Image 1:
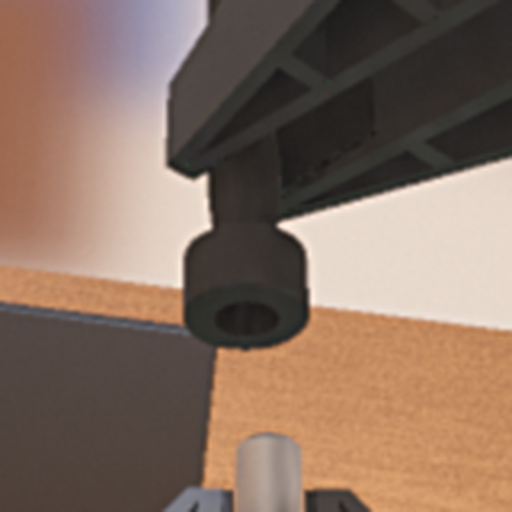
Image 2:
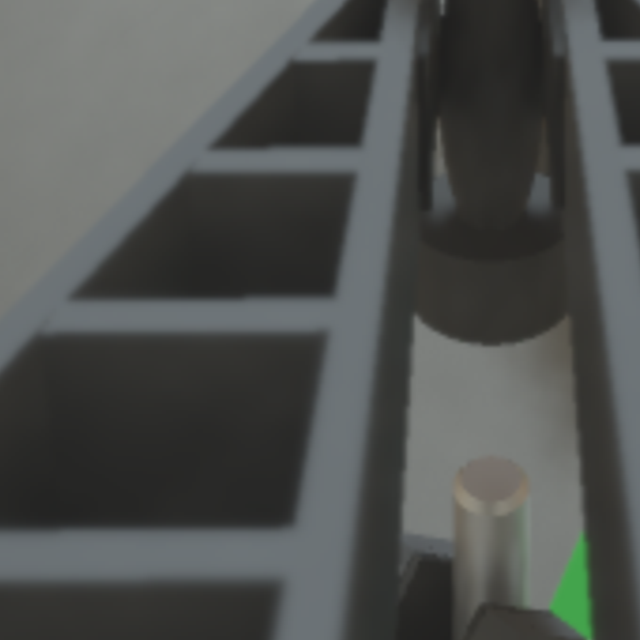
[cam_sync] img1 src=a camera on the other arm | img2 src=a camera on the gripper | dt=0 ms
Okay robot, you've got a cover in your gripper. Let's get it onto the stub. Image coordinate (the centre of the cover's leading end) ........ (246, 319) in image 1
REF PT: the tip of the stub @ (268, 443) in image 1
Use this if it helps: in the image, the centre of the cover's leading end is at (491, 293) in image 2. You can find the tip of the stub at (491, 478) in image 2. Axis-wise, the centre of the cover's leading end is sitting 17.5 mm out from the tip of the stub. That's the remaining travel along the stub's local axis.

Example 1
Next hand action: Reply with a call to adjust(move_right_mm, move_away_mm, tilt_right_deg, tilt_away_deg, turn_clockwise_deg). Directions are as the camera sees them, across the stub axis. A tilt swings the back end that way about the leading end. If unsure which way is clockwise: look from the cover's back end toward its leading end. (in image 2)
adjust(-0.1, -3.9, 0, -2, 0)
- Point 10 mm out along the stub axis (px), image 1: (268, 363)
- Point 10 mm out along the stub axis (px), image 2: (491, 390)
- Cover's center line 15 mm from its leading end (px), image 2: (491, 147)
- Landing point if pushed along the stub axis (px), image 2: (491, 447)
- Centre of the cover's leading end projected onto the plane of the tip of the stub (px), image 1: (245, 454)
